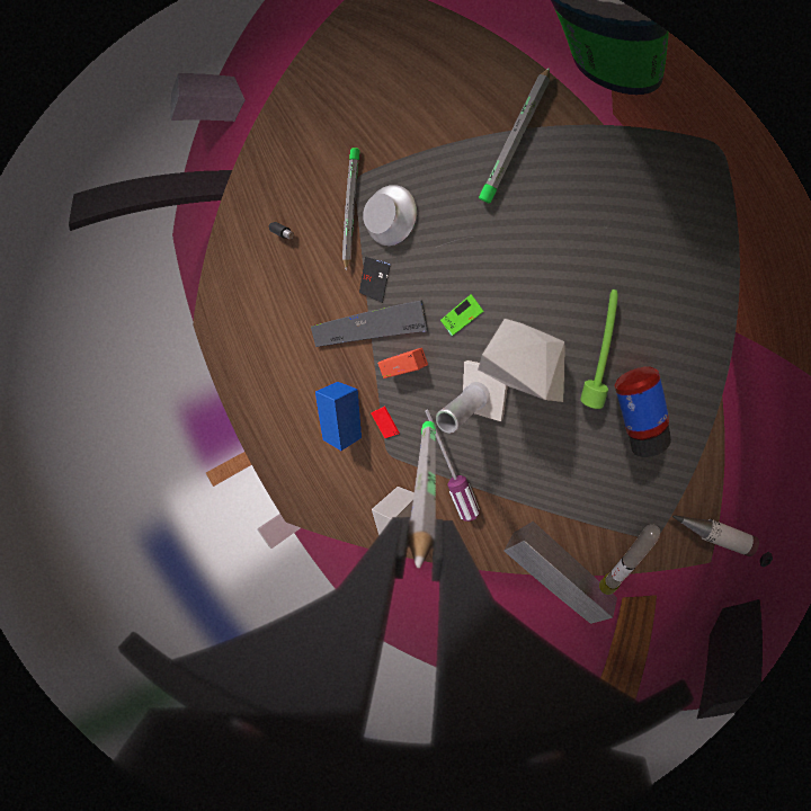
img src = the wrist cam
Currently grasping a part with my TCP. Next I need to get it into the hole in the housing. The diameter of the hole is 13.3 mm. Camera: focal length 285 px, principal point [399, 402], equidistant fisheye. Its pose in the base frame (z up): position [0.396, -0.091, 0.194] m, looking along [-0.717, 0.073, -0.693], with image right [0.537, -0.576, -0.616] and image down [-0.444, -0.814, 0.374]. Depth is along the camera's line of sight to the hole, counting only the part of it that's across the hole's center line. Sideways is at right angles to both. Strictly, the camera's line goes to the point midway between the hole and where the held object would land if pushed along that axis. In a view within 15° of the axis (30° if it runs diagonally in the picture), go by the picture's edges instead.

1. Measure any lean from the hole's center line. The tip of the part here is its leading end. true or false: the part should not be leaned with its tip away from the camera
true
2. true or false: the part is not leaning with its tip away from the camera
false
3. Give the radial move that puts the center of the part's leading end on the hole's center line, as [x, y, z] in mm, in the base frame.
[10.1, -3.6, 0.0]
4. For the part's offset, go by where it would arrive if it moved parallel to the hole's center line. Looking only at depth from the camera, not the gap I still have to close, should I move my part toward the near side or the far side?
Toward the near side.
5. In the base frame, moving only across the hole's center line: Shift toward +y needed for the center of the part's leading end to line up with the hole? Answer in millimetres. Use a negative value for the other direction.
-4
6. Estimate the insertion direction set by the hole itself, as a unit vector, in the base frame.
[0.00, 0.00, -1.00]
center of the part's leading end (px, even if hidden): [428, 427]
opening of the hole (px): [446, 422]
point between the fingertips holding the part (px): [421, 530]
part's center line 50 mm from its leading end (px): [427, 457]
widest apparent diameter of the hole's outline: 21 px
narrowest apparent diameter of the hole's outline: 16 px
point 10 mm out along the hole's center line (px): [438, 429]
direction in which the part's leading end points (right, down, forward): [0.12, -0.21, 0.97]
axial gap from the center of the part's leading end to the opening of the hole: 5 mm
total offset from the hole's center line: 11 mm
